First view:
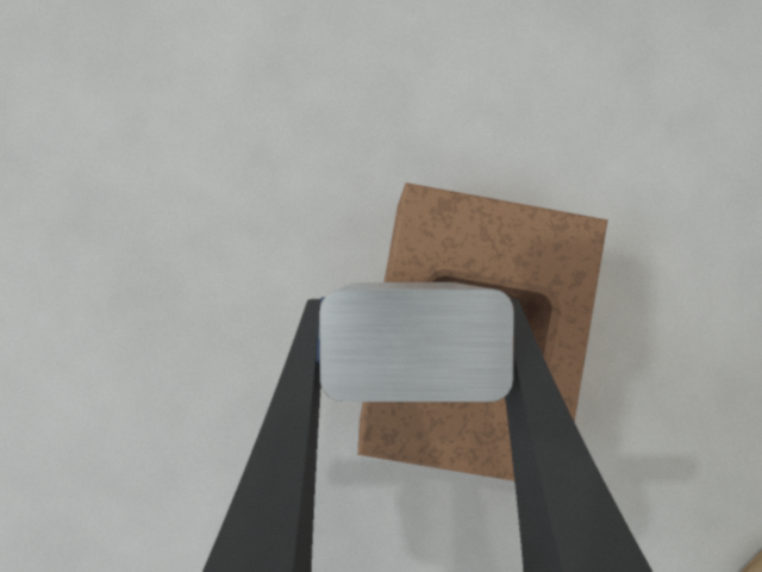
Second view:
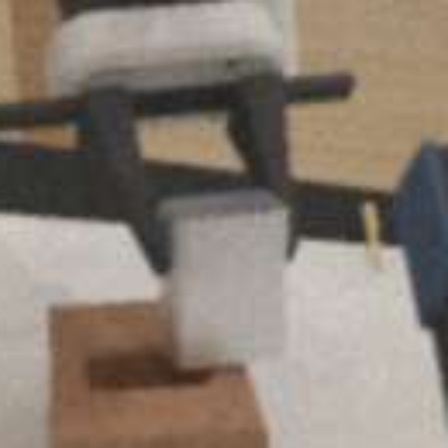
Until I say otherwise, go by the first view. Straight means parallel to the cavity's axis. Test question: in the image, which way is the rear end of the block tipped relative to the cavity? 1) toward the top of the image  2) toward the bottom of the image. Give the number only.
2

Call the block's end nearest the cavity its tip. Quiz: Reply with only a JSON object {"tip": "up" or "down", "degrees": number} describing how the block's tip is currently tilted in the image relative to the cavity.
{"tip": "up", "degrees": 3}

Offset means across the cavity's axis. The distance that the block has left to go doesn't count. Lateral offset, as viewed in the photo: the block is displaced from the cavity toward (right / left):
Left

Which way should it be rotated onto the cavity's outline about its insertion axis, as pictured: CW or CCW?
CW

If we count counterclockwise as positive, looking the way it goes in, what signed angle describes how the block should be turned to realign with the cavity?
-10°

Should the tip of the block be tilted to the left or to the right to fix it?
The tip should be tilted to the left.

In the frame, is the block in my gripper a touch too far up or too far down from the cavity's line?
up
